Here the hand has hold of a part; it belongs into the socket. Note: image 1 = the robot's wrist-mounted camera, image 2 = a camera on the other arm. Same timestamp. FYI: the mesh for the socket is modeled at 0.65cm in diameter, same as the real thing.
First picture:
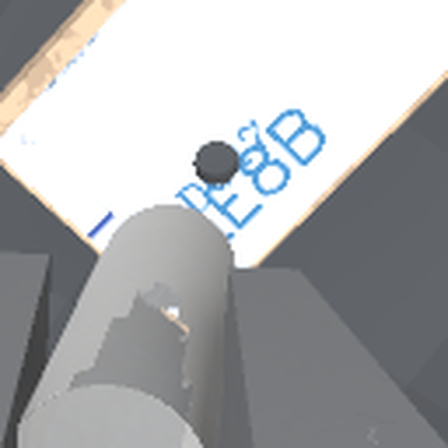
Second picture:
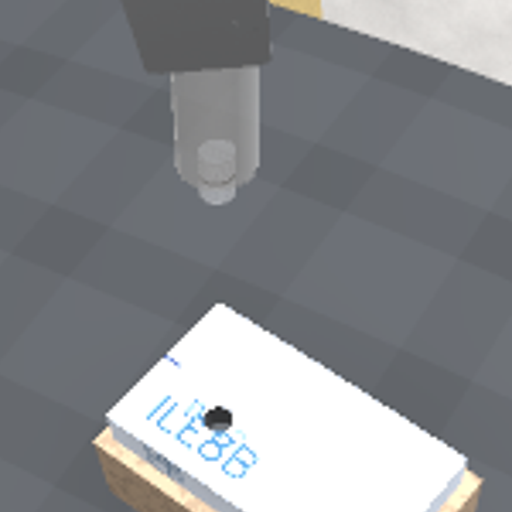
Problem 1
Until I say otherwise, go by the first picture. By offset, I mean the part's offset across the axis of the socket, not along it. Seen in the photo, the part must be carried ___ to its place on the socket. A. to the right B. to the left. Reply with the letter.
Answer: A

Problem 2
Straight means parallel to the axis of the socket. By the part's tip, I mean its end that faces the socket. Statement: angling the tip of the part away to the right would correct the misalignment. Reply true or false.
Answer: false

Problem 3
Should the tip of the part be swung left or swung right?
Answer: It should be swung left.

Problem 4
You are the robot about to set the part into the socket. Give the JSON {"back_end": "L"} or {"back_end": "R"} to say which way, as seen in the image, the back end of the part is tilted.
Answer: {"back_end": "L"}

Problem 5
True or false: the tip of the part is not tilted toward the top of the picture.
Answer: True

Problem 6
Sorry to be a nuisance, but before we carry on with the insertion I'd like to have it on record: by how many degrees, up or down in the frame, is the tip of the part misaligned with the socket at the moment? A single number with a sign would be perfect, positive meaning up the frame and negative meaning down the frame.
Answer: -3°

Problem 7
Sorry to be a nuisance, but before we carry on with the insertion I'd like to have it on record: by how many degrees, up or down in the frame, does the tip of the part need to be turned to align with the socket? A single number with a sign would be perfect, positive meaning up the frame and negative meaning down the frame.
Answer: +3°

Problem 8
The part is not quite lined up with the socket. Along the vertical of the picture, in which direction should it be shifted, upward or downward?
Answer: Downward
